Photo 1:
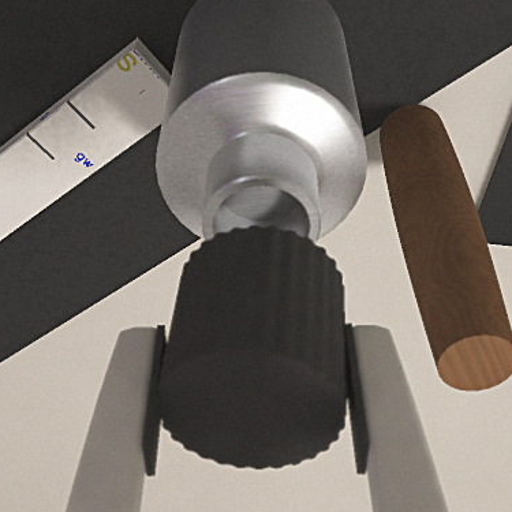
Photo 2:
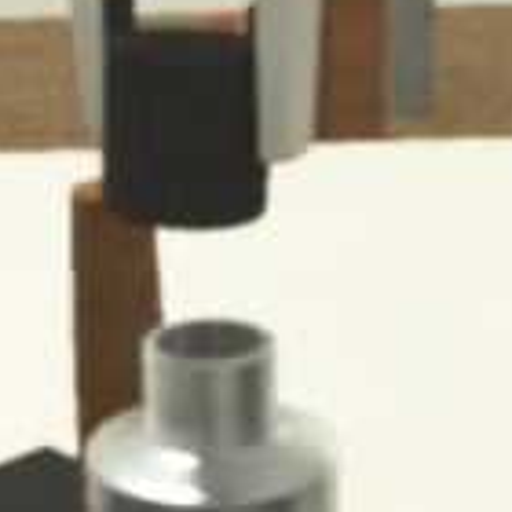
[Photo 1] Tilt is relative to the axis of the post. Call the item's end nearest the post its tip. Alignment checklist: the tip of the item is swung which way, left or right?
right
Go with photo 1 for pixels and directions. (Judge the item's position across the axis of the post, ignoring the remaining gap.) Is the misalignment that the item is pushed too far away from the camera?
No
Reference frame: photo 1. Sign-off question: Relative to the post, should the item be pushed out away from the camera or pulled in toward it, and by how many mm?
Out away from the camera, 6.8 mm
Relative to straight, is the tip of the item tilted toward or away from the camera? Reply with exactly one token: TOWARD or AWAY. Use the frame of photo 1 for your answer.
TOWARD
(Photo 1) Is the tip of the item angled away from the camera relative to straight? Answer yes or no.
no
